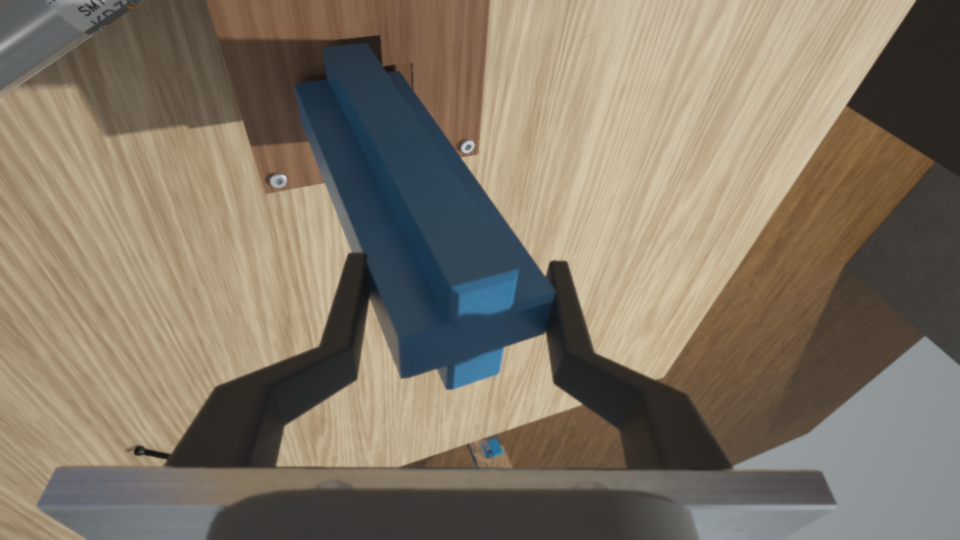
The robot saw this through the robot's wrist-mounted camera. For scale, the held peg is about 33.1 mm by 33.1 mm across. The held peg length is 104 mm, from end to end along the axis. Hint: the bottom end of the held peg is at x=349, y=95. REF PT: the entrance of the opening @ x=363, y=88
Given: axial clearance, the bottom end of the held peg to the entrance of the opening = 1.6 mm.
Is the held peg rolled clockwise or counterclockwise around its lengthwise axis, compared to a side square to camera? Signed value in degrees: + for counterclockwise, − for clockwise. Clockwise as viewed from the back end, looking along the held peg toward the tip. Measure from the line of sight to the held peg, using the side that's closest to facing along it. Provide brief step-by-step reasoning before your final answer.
Across its tip, its midline runs from x=301, y=101 to x=395, y=89
Square to the camera, that would run from x=307, y=116 to x=392, y=73
So it's rolled about 21° clockwise
Final answer: -21
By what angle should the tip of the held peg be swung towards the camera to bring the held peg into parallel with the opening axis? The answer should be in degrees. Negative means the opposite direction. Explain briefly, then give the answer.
Tip at x=349, y=95
50 mm back along its center line: x=397, y=183
If it were straight, that would be at x=392, y=188
The difference has a component of 2.7 px towards the camera
At about 2.96 px/mm, that's 2.7 / 2.96 = 0.9 mm
Its back end leans asin(0.9 / 50) = 1° that way, so its tip points away from the camera
Final answer: 1
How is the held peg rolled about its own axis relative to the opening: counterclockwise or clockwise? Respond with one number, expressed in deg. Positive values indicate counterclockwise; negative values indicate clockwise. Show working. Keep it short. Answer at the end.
Across its tip, its midline runs from x=301, y=101 to x=395, y=89
Matched to the opening, that would run from x=301, y=102 to x=395, y=88
So it's rolled about 1° clockwise
Final answer: -1
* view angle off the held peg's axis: 29 degrees
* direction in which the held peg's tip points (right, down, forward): [-0.40, -0.67, 0.62]
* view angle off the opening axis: 30 degrees
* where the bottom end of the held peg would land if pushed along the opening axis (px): x=348, y=92
